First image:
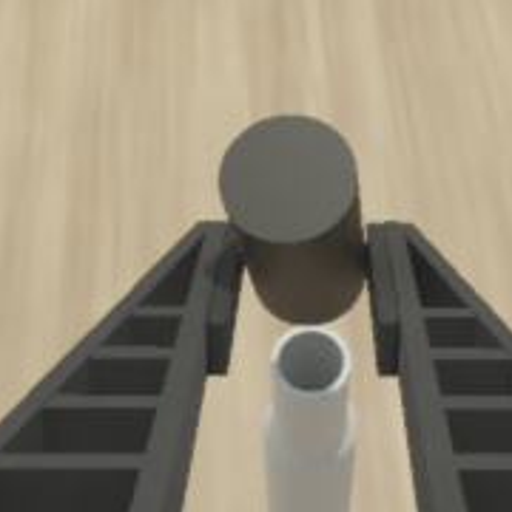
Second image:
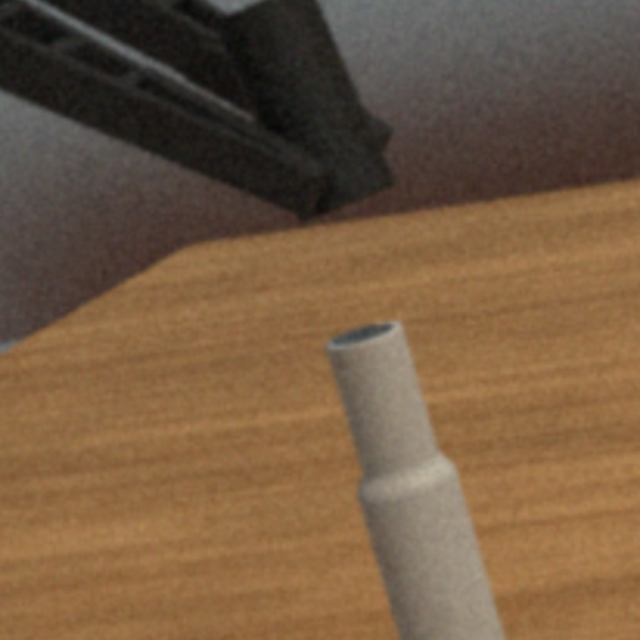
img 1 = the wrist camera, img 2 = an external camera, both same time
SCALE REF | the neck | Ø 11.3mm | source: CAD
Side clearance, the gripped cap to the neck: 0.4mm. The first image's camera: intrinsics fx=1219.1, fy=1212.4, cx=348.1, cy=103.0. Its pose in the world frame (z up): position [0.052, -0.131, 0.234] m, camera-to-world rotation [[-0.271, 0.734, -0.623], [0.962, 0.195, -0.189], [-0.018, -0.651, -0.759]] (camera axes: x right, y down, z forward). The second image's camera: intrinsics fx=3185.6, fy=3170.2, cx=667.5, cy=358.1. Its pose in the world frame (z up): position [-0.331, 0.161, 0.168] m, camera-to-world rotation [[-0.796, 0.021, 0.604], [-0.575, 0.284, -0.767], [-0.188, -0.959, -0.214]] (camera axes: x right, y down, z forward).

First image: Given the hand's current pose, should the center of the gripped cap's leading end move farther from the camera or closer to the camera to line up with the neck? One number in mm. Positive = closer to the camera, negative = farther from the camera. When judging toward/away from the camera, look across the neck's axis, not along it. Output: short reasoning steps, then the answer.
The first image: leading end at (309, 271), neck at (310, 360)
The second image: leading end at (348, 204), neck at (363, 334)
Let g be the gap along the axis, d the offset away from the first image's camera, and s the offset to the right in the first image
s ≈ -0.3 mm
In the first image it looks 11.2 mm out along the axis: 0.43 g + 0.9 d = 11.2
In the second image it looks 18.1 mm out along the axis: 0.98 g - 0.1 d - 0.18 s = 18.1
Solving: g = 18.8 mm, d = 3.5 mm
Answer: 3.5
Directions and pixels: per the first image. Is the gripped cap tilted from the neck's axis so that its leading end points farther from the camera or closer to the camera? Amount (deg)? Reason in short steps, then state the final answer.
Leading end at (309, 271)
30 mm back along its center line: (288, 178)
If it were straight, that would be at (310, 132)
The difference has a component of 42.3 px closer to the camera
At about 7.64 px/mm, that's 42.3 / 7.64 = 5.5 mm
Its back end leans asin(5.5 / 30) = 11° that way, so its leading end points farther from the camera
Answer: farther, 11°
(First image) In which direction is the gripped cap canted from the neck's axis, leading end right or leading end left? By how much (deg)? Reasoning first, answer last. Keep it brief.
Leading end at (309, 271)
30 mm back along its center line: (288, 178)
If it were straight, that would be at (310, 132)
The difference has a component of 21.9 px left
At about 9.4 px/mm, that's 21.9 / 9.4 = 2.3 mm
Its back end leans asin(2.3 / 30) = 4° that way, so its leading end points right
Answer: right, 4°
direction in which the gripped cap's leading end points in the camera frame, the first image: [0.05, 0.45, 0.89]
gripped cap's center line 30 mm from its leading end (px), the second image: (262, 6)
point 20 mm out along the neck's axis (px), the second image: (323, 200)
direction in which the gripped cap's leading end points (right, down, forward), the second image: [0.39, 0.92, 0.09]
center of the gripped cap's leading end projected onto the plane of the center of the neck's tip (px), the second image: (385, 330)
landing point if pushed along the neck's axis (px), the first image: (308, 338)
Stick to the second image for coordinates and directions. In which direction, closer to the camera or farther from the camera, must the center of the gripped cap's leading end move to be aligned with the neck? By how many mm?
farther, 1.3 mm
